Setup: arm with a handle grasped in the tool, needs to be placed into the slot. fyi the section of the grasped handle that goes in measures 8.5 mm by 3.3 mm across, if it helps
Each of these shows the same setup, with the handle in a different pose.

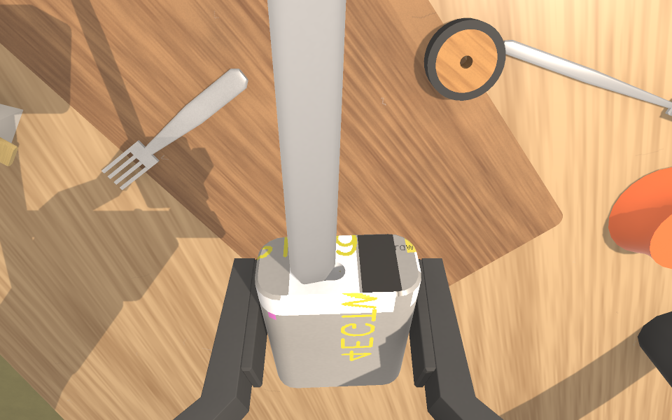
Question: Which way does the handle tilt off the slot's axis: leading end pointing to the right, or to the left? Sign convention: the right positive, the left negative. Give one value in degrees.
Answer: -2
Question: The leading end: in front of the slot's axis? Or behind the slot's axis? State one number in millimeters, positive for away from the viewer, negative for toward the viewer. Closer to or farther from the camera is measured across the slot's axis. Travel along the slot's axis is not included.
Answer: -1.8
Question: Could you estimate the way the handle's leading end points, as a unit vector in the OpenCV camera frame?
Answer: [-0.03, 0.70, 0.71]

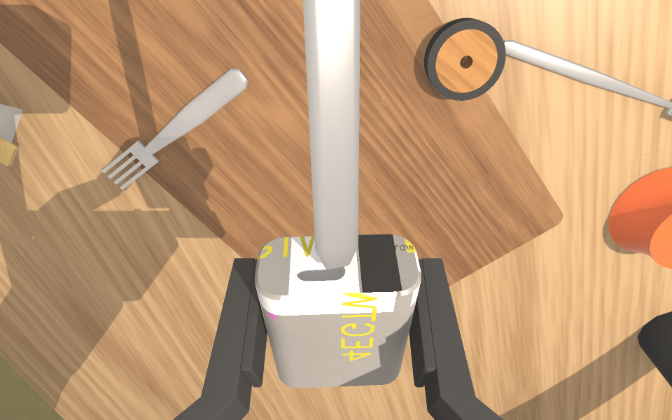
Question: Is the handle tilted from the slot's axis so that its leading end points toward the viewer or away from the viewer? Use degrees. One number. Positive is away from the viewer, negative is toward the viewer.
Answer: -17
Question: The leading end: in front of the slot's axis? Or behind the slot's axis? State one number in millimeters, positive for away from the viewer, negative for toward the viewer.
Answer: +0.5
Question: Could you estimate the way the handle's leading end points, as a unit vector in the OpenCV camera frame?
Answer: [0.02, 0.88, 0.47]

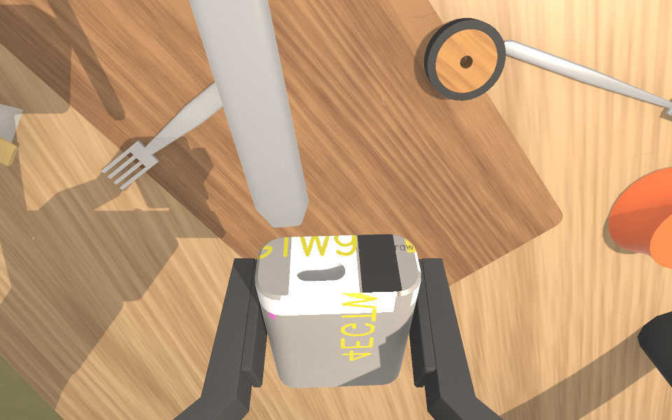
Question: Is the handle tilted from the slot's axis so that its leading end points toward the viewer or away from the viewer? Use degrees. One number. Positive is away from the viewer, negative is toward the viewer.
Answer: -5
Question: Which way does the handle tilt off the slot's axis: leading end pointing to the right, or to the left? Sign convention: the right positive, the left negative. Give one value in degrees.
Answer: +5
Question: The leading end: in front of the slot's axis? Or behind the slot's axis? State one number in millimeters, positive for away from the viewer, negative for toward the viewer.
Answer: -2.3
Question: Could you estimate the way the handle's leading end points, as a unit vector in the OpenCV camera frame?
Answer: [0.11, 0.75, 0.66]

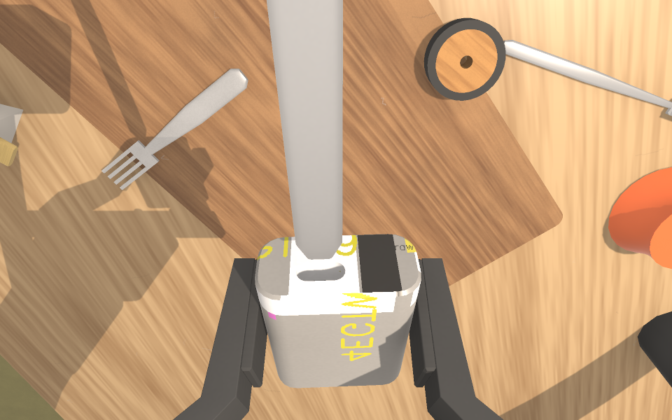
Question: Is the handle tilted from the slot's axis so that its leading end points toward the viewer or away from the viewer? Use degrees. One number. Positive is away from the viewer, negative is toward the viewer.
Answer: 0
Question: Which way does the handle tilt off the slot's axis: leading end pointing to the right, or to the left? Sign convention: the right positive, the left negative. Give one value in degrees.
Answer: 0
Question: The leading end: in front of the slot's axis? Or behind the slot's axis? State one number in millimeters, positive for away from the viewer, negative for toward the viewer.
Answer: 0.0
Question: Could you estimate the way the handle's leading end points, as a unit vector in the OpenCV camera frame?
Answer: [0.01, 0.70, 0.71]

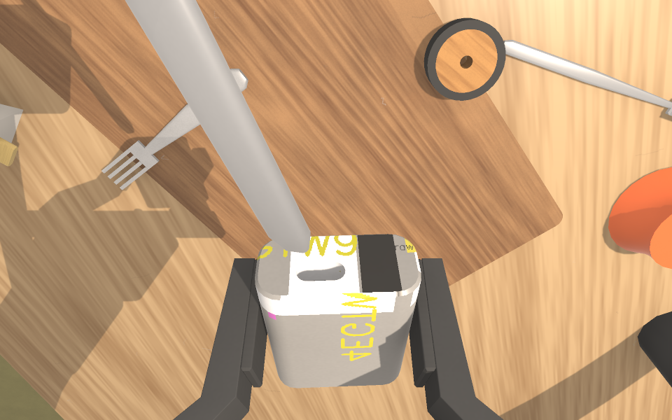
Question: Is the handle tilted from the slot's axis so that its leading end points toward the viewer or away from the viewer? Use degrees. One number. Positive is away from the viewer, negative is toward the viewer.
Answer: -3
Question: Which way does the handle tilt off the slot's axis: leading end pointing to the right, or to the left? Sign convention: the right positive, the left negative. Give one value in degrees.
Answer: +16
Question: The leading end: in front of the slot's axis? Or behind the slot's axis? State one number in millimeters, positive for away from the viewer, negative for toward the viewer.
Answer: 0.0
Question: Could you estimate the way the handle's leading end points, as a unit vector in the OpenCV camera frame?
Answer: [0.28, 0.69, 0.67]

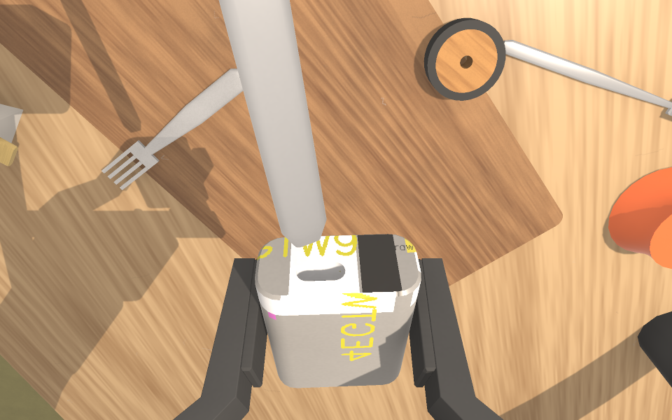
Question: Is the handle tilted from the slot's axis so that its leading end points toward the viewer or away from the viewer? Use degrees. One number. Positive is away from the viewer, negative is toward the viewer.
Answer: -6
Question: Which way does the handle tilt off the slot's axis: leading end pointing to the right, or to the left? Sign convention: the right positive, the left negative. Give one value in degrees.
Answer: +5
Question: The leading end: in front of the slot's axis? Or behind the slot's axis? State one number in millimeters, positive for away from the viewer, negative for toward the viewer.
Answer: +1.3
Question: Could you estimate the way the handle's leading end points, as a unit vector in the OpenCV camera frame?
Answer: [0.11, 0.76, 0.64]

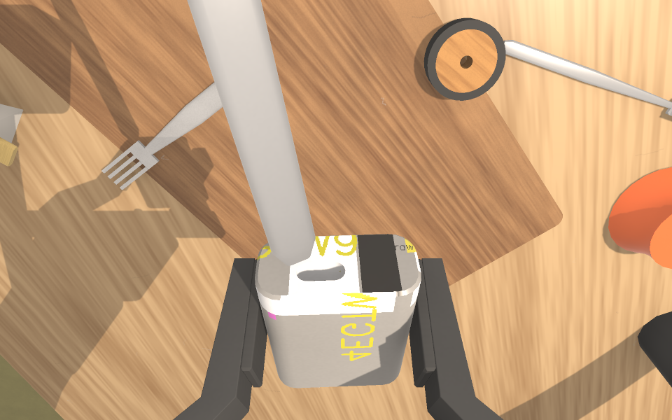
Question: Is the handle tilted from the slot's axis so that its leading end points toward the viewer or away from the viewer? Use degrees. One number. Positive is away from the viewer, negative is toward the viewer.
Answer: -6
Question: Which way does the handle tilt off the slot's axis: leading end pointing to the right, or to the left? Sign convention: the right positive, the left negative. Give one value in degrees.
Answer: +7
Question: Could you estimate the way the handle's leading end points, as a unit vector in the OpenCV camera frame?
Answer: [0.13, 0.76, 0.64]

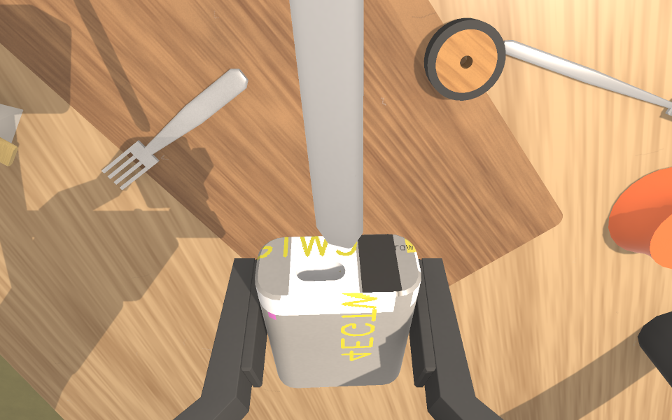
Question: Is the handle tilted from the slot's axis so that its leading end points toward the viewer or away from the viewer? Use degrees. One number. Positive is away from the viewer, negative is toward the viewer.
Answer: +1
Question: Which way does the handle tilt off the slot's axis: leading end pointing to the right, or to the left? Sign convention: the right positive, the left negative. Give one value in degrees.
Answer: +2
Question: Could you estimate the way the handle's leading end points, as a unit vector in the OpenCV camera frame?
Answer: [0.04, 0.69, 0.72]
